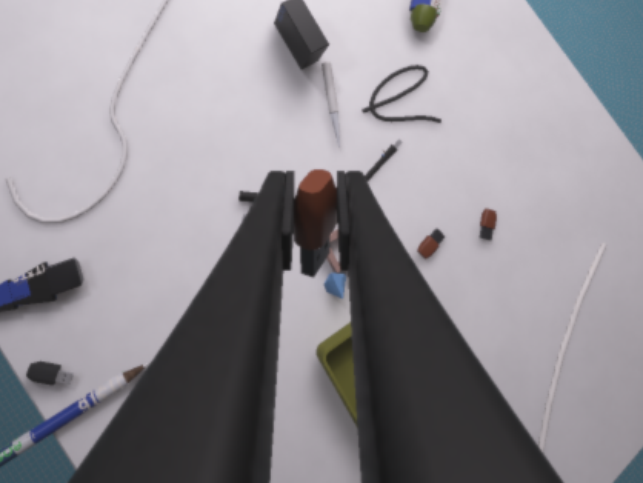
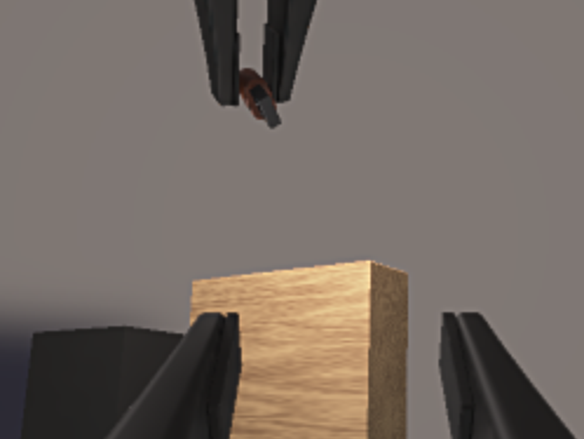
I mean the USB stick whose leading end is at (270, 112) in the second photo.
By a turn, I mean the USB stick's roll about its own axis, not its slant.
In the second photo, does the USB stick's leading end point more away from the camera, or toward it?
Toward

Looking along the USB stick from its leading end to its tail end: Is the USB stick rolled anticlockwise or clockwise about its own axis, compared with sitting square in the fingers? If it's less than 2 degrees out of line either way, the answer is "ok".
Anticlockwise

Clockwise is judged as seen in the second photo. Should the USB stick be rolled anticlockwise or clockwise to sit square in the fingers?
Clockwise

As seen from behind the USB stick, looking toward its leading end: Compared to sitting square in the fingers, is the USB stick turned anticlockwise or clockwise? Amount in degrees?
26 degrees clockwise

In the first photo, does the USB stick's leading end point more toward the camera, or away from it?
Away

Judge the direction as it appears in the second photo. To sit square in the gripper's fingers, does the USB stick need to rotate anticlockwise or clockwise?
Clockwise
